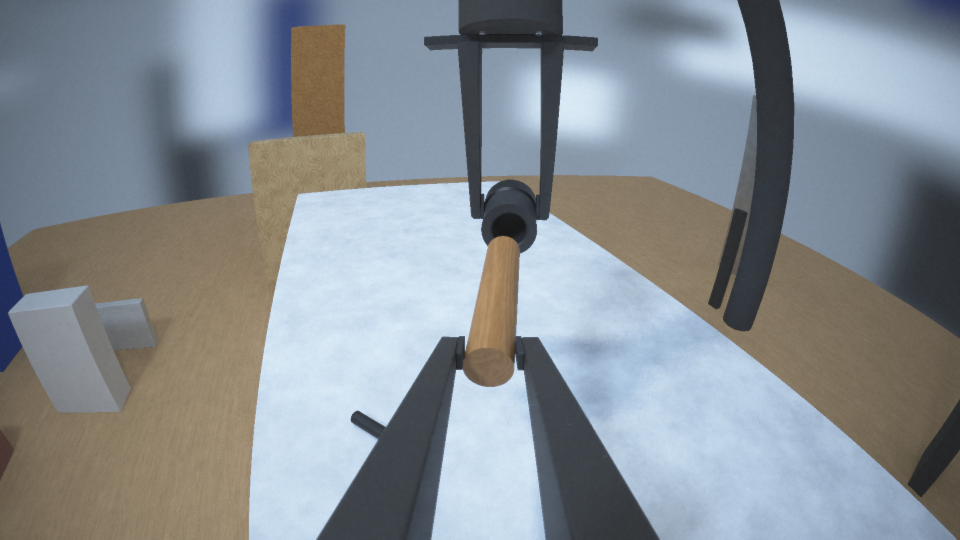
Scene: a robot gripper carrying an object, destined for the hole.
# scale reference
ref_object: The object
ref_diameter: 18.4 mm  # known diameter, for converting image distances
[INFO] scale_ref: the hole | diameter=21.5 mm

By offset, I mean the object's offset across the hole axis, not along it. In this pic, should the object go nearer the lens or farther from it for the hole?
Nearer
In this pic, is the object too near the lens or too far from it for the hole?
Too far
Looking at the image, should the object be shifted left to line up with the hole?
No
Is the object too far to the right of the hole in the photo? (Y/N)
N
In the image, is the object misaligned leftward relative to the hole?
Yes
